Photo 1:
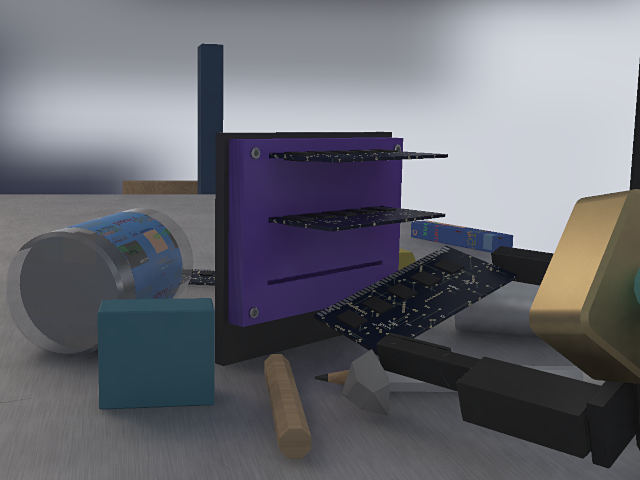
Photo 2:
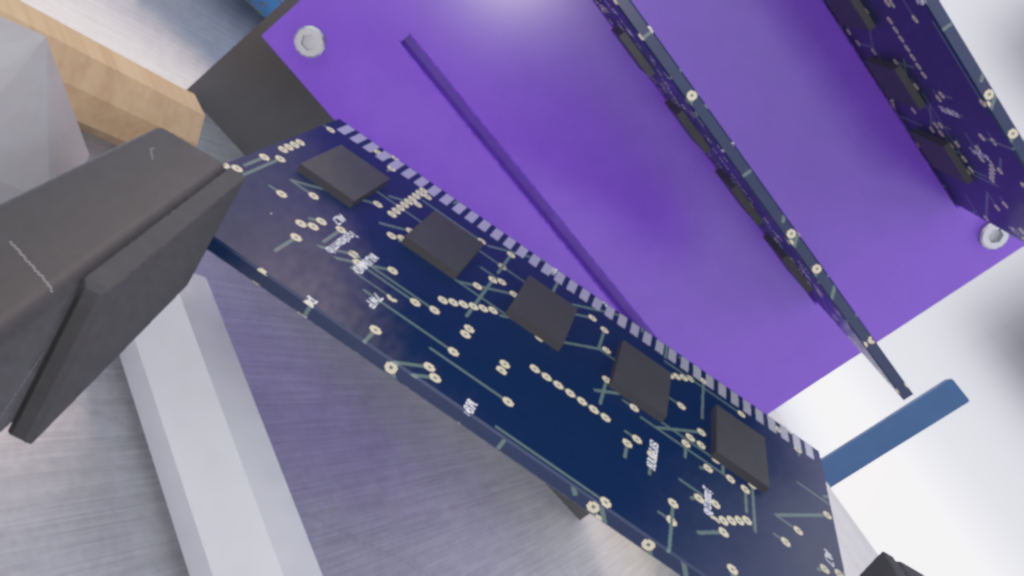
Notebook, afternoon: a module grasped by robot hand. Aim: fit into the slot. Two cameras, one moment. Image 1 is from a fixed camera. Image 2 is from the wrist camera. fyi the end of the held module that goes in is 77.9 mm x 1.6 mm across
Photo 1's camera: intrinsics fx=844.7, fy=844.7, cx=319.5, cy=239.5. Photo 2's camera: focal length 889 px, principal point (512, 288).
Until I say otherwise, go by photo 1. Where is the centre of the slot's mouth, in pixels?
(329, 272)

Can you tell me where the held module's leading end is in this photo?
(383, 279)

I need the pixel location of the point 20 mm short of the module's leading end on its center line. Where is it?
(414, 294)

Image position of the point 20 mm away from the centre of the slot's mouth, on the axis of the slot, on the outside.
(361, 278)

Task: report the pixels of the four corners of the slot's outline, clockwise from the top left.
(270, 280), (380, 260), (380, 264), (270, 285)

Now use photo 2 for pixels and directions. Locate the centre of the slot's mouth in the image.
(557, 226)

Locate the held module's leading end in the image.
(577, 289)

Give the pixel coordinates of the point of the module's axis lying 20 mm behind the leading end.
(551, 348)

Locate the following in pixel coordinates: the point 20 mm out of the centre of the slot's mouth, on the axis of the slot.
(563, 265)

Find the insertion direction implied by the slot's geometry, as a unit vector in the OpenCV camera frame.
[0.00, -0.35, 0.94]

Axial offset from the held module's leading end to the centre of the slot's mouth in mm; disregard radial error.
32.6 mm

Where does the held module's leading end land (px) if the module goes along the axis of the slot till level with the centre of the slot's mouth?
(563, 221)

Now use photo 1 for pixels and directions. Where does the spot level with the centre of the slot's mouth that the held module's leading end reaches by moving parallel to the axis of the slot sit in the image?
(329, 269)

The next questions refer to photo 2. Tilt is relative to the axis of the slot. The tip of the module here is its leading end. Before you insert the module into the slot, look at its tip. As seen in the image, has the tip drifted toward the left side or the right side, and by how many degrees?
The right side, 12 degrees

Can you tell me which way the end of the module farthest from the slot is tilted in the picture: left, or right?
Left

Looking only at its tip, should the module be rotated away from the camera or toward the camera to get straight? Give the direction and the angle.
Toward the camera, 3°

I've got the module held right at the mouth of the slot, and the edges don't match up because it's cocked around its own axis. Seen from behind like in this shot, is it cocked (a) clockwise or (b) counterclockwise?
b

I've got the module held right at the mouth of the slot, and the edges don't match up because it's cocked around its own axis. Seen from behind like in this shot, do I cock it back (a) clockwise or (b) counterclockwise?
a

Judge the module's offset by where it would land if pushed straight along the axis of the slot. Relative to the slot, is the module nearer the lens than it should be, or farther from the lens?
Nearer

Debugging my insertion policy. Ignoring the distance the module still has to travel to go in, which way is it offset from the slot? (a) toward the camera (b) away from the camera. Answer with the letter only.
a
